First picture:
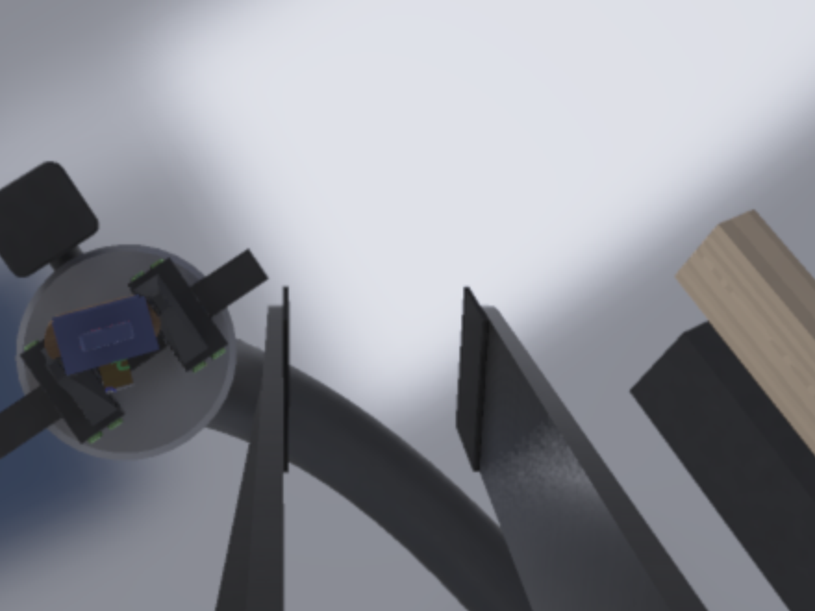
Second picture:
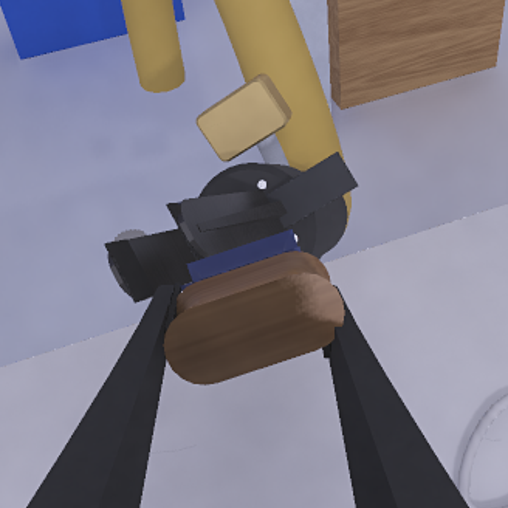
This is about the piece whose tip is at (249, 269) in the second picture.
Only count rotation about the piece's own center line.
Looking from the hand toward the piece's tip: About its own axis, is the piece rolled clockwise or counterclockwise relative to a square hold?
Counterclockwise
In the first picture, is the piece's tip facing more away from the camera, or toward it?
Toward
